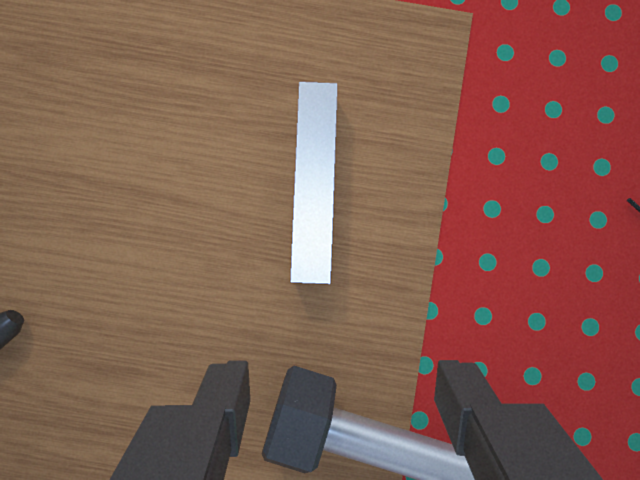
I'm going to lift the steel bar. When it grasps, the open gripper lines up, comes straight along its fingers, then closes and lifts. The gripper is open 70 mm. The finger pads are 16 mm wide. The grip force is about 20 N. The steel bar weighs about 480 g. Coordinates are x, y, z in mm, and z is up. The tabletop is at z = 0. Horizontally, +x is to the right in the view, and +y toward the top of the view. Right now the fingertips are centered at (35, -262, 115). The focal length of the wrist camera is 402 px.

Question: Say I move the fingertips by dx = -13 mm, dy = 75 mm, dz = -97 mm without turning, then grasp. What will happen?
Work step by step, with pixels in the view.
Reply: Open fingertips: (255, 211) and (367, 211)
Their height above the table: 18 mm
Way in: clear.
The fingers overlap it by 6 mm from their tips.
Width at the pads: 24 mm
Once gripped, the pads press on it about 5° from head-on.
Weight: about 480 g
Center of mass: (314, 184)
The pads can hold that.
Answer: It's held firmly, and lifts cleanly.

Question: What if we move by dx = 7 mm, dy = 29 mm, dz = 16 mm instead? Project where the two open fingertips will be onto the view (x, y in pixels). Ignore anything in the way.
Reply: (261, 309) and (467, 309)

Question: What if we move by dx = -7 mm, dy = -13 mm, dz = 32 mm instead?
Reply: (207, 459) and (443, 458)
